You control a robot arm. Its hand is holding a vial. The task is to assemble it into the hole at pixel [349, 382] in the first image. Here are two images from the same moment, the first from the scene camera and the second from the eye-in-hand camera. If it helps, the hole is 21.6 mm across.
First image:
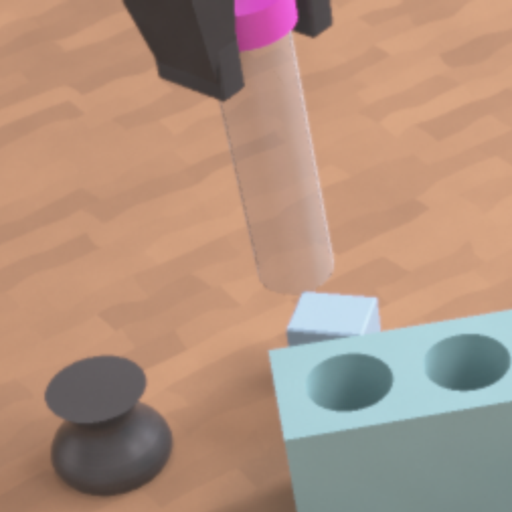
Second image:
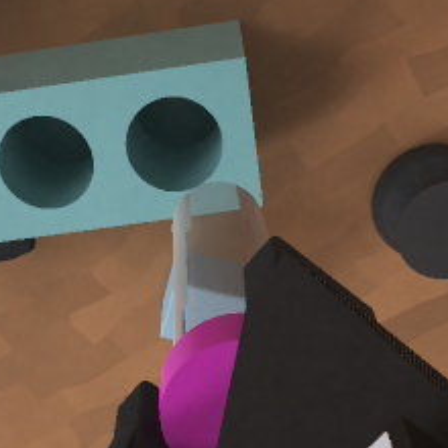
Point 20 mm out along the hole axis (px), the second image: (171, 173)
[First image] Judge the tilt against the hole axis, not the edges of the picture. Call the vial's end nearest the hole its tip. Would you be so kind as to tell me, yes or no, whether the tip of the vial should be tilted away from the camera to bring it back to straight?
No
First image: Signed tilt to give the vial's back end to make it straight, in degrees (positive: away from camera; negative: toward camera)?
+2°
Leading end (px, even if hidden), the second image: (217, 224)
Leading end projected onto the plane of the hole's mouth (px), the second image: (216, 177)
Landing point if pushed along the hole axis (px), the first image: (311, 364)
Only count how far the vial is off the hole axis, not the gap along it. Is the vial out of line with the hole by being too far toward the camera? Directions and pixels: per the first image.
No
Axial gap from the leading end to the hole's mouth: 28.7 mm
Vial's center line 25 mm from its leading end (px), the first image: (279, 186)
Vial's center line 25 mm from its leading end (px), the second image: (224, 270)
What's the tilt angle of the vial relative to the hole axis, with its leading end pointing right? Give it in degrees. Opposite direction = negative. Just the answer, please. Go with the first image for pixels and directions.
2
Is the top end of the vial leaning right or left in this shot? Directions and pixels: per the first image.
Left.
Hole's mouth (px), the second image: (174, 145)
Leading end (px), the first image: (296, 272)
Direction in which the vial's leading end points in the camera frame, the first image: [0.09, 0.68, 0.73]
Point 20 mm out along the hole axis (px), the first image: (340, 317)
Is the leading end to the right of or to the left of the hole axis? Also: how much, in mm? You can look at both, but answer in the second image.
Right, 9.6 mm
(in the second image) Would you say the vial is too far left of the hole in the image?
No
